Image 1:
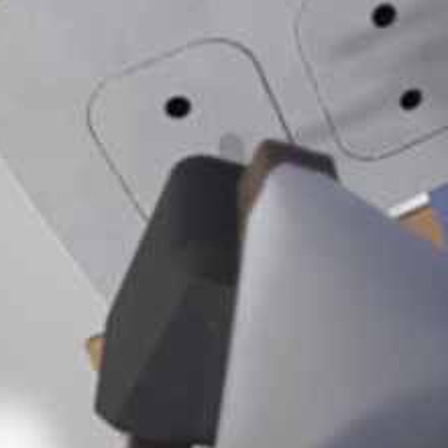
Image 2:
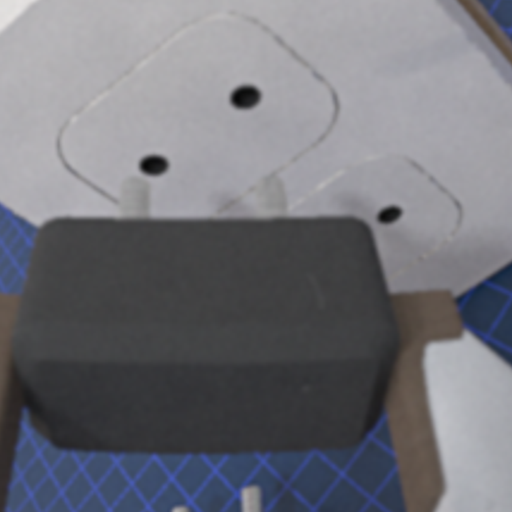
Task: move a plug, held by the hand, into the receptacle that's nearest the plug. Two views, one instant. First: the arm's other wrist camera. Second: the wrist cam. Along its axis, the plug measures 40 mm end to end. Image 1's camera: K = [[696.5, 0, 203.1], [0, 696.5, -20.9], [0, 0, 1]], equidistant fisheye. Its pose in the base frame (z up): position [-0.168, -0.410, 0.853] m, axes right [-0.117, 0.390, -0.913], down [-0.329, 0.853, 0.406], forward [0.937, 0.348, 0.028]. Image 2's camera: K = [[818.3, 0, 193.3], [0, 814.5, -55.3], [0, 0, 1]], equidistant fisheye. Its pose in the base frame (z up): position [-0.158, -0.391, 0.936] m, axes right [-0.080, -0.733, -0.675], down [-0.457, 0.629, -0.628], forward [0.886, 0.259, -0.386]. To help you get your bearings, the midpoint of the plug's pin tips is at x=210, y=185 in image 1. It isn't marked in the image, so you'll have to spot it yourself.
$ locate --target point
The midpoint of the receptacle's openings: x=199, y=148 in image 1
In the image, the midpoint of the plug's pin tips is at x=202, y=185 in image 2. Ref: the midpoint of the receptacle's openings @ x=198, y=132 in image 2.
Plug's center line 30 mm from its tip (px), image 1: x=212, y=321
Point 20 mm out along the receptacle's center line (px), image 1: x=213, y=216
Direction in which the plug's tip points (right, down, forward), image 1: [0.00, -0.37, 0.93]
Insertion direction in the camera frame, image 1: [-0.12, -0.33, 0.94]
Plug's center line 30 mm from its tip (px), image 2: x=205, y=344
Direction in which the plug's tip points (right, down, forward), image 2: [0.00, -0.37, 0.93]
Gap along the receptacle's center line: 11 mm
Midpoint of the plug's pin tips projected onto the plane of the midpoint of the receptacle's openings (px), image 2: x=196, y=136
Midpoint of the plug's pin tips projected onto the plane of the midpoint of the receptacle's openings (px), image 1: x=203, y=150
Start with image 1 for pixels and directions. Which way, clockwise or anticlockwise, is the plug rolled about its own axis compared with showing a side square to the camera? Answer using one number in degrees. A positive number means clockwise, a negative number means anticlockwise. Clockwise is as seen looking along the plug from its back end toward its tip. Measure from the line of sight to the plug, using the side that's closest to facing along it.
21
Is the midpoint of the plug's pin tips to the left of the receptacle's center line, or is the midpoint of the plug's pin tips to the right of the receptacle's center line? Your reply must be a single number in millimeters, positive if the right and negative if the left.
1
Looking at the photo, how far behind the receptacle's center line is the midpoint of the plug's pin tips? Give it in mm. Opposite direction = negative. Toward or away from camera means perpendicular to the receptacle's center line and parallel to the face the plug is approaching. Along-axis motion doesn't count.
1
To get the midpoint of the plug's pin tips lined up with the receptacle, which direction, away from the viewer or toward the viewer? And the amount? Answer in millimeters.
Toward, 1 mm
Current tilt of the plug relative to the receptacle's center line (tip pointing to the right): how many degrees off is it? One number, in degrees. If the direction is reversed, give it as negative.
7
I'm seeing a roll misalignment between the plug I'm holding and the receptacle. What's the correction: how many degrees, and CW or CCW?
43° CCW
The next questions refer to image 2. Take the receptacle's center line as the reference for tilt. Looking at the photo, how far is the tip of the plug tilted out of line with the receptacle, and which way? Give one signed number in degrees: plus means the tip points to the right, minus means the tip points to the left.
4°
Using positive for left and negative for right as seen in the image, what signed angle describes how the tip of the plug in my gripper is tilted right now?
-4°
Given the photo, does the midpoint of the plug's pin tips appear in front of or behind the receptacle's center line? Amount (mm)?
Behind, 1 mm
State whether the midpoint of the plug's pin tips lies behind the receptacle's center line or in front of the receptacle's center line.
Behind
